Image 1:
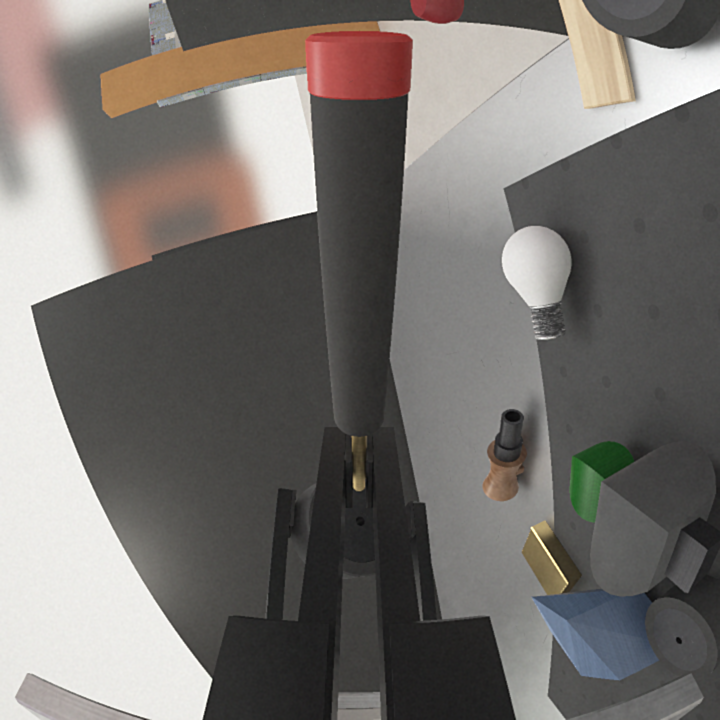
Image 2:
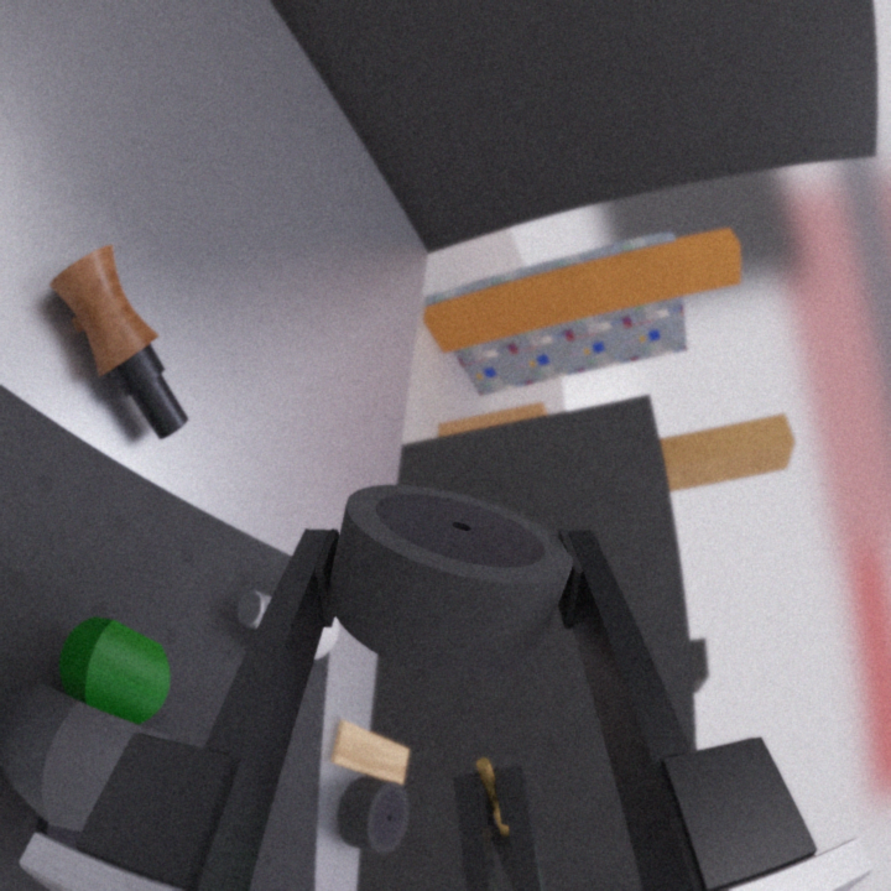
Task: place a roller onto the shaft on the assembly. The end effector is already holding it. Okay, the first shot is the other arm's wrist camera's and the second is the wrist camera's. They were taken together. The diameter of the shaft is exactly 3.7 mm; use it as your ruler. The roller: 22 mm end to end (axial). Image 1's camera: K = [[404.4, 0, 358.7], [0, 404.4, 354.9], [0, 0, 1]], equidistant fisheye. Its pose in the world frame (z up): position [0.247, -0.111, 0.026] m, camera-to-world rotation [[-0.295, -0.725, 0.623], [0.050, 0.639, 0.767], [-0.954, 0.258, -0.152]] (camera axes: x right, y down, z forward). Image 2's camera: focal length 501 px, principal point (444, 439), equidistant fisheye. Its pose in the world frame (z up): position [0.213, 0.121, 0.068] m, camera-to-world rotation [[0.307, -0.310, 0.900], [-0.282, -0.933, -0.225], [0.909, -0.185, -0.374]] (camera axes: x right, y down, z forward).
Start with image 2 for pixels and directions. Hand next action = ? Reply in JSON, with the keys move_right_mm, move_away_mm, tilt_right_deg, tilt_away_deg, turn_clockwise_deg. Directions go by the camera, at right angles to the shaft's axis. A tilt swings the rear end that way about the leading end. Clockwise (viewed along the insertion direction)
{"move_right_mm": -0.3, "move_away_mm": -4.0, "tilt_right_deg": -29, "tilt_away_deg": 1, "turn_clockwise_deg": 0}

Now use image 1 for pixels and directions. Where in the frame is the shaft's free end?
(359, 485)

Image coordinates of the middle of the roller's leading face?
(360, 521)

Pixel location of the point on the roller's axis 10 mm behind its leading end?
(349, 524)

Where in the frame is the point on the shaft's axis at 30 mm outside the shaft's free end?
(359, 514)

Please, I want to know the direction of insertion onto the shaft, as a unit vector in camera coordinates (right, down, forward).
[0.00, -0.65, -0.76]

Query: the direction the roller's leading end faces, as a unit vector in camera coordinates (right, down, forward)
[0.47, -0.51, -0.72]

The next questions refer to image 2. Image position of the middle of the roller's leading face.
(436, 613)

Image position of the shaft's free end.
(483, 763)

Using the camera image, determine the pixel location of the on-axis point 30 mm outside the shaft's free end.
(459, 690)

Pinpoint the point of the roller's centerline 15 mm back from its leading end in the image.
(453, 554)

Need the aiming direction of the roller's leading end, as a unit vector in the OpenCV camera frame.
[-0.25, 0.95, 0.17]

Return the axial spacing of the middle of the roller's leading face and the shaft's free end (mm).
51.3

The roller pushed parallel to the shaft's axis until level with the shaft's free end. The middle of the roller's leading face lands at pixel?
(480, 752)

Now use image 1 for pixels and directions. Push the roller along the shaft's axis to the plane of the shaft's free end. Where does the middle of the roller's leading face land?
(360, 474)
